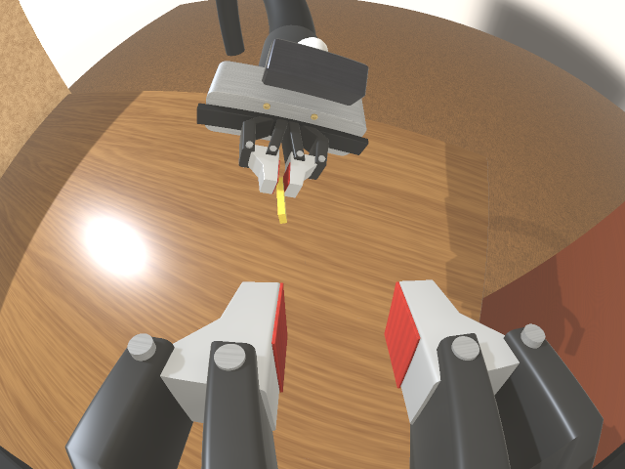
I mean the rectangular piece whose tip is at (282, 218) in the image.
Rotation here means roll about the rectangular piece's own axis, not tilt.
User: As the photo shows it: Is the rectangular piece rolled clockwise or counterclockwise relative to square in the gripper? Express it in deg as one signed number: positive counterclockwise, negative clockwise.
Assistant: +22
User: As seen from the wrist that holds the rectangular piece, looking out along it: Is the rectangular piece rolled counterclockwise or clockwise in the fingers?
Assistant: clockwise
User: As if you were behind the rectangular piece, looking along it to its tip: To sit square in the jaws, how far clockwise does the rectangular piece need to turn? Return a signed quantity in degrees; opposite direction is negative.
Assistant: -22
